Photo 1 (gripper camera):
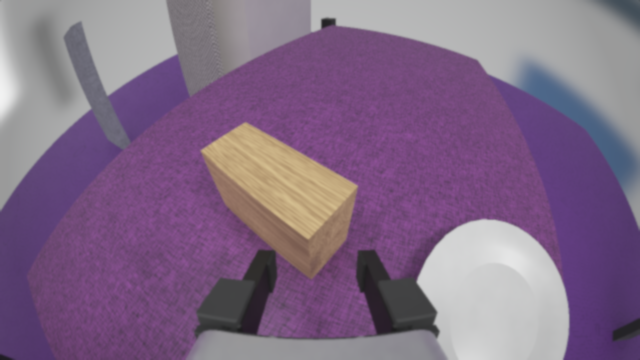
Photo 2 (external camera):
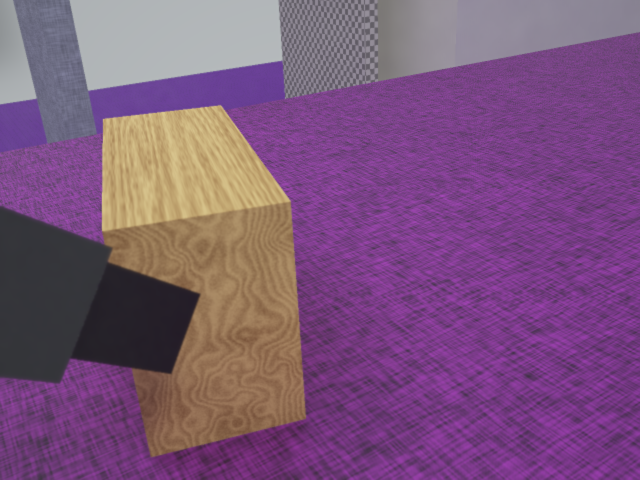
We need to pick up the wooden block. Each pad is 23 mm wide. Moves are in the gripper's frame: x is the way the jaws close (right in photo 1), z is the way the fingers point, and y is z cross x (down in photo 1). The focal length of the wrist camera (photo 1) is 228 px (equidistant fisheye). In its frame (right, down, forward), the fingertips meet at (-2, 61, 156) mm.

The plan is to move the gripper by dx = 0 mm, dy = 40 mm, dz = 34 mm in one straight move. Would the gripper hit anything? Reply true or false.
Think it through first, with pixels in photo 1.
Path of the gripper's tip: (316, 264) to (316, 283)
Height above the table: 81 mm to 28 mm
Nothing is in the way.
Answer: false

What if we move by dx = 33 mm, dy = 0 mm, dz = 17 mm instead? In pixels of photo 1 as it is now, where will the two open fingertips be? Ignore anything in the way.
(321, 254) and (392, 251)

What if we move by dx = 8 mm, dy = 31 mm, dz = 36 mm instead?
(293, 274) and (356, 273)

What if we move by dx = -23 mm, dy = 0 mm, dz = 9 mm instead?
(249, 256) and (323, 258)

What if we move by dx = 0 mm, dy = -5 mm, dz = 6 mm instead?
(277, 254) and (355, 254)
